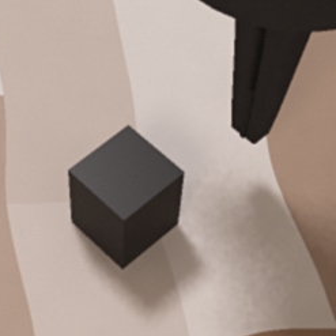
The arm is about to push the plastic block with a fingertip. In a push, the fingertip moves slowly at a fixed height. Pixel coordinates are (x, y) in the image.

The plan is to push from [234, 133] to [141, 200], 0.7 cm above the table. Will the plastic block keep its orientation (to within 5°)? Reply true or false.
true
